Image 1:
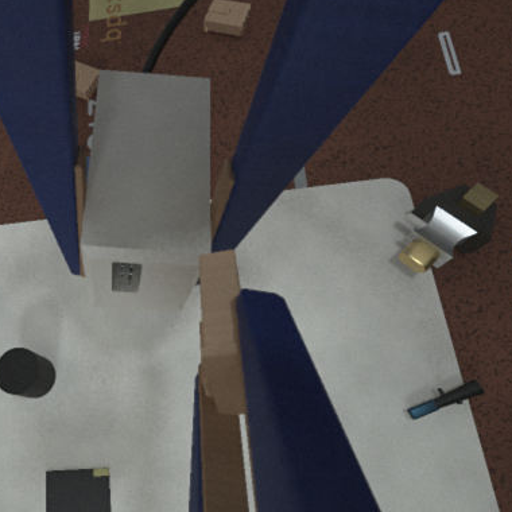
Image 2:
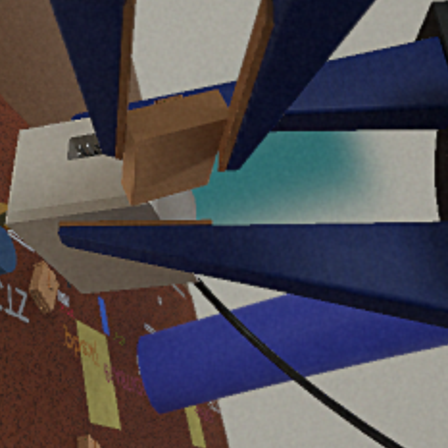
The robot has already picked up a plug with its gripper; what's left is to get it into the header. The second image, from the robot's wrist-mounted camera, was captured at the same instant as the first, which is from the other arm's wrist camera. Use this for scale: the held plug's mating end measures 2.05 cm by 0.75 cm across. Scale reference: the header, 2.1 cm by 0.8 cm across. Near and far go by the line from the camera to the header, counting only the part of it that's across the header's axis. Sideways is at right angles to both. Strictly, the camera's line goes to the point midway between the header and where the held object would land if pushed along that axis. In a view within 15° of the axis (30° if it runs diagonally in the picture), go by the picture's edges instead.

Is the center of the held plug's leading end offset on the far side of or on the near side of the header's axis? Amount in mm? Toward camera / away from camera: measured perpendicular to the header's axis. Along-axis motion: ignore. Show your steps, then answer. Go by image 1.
Image 1: leading end at (222, 284), header at (125, 278)
Image 2: leading end at (164, 183), header at (101, 143)
Let g be the gap along the axis, d the offset away from image 1's camera, and s the offset to the right in image 1
s ≈ 24.1 mm
In image 1 it looks -0.2 mm out along the axis: 0.92 g + 0.38 d - 0.04 s = -0.2
In image 2 it looks 7.7 mm across the axis (right is positive): -0.93 d - 0.38 s = 7.7
Solving: g = 8.3 mm, d = -18.1 mm
Answer: Near side, 18.1 mm
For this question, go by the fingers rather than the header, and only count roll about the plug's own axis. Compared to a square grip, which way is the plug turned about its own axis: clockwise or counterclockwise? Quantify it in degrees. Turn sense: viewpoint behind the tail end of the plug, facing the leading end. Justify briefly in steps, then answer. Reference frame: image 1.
Across its leading end, its midline runs from (206, 287) to (239, 281)
Square in the fingers, that would run from (206, 282) to (238, 287)
So it's rolled about 26° counterclockwise
Answer: Counterclockwise, 26 degrees
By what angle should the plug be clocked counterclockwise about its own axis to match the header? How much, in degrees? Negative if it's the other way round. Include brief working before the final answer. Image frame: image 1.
Across its leading end, its midline runs from (206, 287) to (239, 281)
Matched to the header, that would run from (206, 282) to (239, 286)
So it's rolled about 21° counterclockwise
Answer: -21
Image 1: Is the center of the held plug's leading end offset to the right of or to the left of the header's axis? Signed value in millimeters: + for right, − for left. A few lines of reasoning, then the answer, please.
Leading end at (222, 284), header at (125, 278)
Gap along the axis ≈ 8.5 mm
Pushed straight in, it lands at (222, 250)
Its miss has a component of 94.6 px right
Scale that way ≈ 3.93 px/mm
Offset = 94.6 / 3.93 = 24.1 mm
Answer: 24.1
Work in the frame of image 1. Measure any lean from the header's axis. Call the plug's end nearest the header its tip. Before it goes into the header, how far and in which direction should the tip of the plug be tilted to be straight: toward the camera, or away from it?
21° toward the camera
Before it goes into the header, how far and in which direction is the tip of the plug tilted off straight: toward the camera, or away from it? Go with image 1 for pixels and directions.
21° away from the camera
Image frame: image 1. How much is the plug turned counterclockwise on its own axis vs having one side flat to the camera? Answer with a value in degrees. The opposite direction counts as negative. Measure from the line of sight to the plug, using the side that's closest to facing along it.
4
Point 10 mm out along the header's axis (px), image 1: (123, 312)
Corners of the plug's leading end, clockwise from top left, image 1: (197, 254), (234, 248), (244, 310), (213, 314)
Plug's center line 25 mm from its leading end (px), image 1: (232, 381)
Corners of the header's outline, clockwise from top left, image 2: (69, 137), (136, 125), (136, 149), (66, 160)
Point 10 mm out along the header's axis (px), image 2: (88, 122)
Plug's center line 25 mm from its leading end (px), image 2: (176, 118)
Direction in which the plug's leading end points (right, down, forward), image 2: [-0.06, 0.55, 0.83]
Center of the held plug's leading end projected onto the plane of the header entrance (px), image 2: (173, 199)
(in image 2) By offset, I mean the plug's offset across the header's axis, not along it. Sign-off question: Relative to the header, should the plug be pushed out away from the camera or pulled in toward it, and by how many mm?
Out away from the camera, 28.8 mm
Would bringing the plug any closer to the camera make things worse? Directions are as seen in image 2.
Yes
